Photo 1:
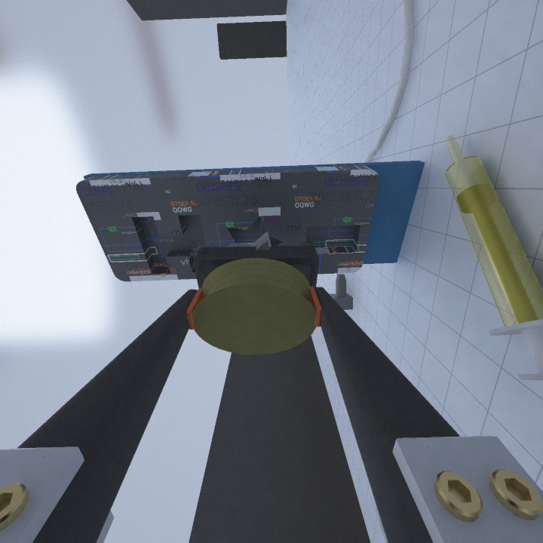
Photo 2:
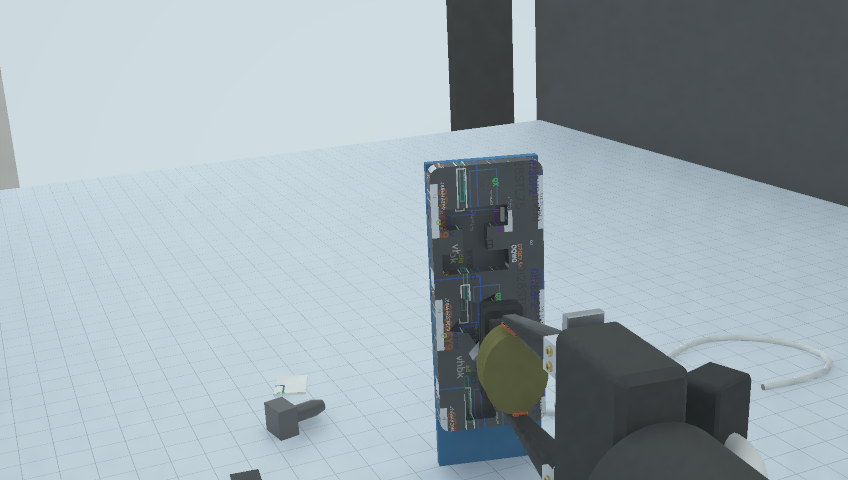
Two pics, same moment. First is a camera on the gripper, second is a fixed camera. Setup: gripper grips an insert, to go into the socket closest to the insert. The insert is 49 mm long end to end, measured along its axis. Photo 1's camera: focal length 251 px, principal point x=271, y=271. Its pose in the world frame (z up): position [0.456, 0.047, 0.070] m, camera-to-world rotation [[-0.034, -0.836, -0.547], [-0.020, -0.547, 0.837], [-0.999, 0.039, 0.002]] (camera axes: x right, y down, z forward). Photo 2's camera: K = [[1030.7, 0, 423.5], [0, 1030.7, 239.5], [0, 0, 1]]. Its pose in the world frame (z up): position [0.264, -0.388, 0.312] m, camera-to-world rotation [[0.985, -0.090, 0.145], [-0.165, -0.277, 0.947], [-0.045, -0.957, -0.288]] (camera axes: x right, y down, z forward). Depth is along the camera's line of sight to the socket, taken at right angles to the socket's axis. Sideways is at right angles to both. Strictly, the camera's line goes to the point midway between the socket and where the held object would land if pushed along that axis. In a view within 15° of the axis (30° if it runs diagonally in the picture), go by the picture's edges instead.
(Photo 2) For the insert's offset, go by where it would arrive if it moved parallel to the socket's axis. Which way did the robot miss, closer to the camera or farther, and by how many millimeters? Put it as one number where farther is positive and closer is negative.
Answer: +5.9 mm
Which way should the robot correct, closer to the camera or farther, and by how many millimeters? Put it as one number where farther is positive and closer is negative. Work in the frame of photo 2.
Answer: -5.9 mm
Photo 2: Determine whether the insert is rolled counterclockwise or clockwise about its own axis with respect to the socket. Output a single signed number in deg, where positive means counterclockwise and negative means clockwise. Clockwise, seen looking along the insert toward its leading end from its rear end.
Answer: -1.4
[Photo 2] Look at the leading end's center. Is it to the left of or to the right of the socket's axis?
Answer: right
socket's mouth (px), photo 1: x=253, y=243
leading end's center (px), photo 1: x=258, y=258
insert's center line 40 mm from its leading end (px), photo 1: x=255, y=307
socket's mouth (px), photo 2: x=477, y=319
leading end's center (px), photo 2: x=495, y=341
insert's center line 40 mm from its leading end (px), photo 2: x=512, y=368
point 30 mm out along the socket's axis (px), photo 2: x=488, y=337
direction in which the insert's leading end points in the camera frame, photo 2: [-0.16, -0.28, 0.95]
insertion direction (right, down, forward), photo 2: [-0.16, -0.28, 0.95]
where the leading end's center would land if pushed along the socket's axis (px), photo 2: x=485, y=324
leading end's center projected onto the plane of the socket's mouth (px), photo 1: x=259, y=236
